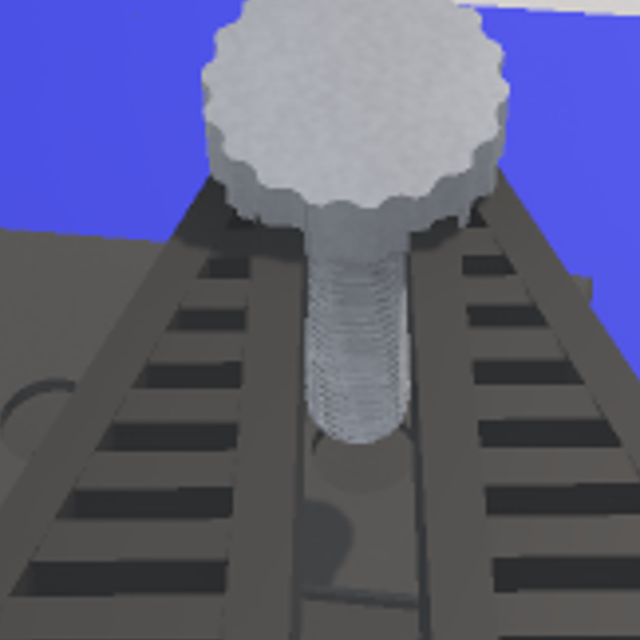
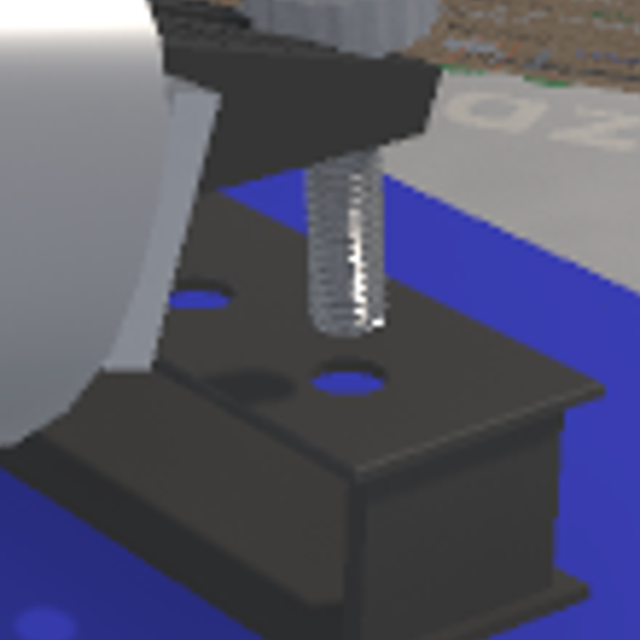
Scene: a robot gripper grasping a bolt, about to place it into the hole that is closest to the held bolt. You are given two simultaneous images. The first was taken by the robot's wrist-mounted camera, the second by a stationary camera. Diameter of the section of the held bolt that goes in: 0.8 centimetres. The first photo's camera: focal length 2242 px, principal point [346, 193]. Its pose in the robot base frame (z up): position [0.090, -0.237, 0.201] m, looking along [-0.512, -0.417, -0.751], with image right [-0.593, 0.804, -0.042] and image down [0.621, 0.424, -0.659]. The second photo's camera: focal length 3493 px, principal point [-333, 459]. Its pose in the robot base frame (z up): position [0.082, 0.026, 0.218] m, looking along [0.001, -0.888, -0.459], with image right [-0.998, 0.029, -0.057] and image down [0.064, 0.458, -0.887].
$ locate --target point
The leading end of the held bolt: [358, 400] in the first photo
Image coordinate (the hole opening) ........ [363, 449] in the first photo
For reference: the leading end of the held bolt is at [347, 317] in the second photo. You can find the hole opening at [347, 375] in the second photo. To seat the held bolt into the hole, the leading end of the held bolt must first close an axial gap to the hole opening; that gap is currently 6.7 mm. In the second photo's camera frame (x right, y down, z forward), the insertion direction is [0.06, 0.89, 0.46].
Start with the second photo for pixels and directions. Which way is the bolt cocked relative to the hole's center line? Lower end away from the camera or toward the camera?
Away

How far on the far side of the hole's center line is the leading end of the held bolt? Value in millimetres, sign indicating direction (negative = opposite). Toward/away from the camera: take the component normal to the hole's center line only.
0.1

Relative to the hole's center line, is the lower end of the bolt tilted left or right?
Right

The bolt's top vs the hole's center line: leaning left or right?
Left
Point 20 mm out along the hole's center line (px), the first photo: [353, 293]
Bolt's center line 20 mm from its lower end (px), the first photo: [356, 261]
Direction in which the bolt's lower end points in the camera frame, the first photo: [0.01, 0.57, 0.82]
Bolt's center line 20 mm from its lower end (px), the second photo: [342, 148]
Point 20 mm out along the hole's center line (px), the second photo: [353, 200]
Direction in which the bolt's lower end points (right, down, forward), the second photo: [0.13, 0.83, 0.54]
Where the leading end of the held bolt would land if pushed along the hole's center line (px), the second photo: [345, 375]
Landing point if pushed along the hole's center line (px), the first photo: [361, 450]

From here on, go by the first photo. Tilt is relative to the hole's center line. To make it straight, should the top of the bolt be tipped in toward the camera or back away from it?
It should be tipped 7 degrees back away from the camera.

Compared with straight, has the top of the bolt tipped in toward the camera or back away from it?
It has tipped 7 degrees in toward the camera.
